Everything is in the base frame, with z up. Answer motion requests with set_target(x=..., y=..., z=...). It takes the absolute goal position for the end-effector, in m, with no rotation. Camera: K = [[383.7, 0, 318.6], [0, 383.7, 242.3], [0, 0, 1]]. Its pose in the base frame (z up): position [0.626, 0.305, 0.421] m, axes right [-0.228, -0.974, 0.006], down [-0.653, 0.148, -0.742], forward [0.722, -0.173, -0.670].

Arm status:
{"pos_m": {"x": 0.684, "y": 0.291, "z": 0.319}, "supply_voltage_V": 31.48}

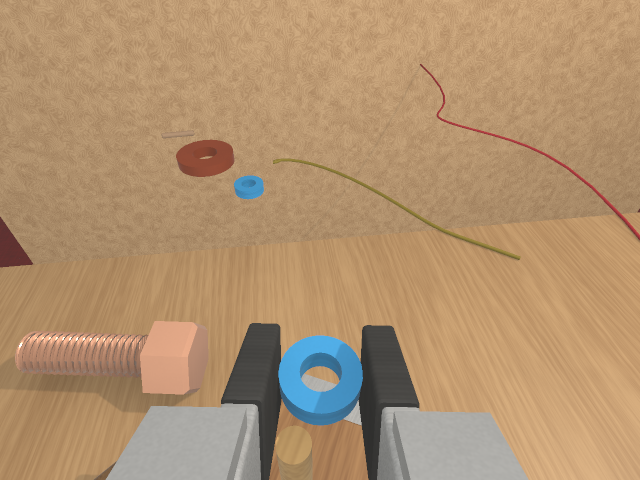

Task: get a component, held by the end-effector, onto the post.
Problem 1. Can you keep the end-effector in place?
set_target(x=0.684, y=0.291, z=0.319)

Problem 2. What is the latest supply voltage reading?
31.48 V

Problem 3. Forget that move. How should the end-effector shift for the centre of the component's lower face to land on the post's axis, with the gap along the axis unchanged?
set_target(x=0.671, y=0.301, z=0.319)
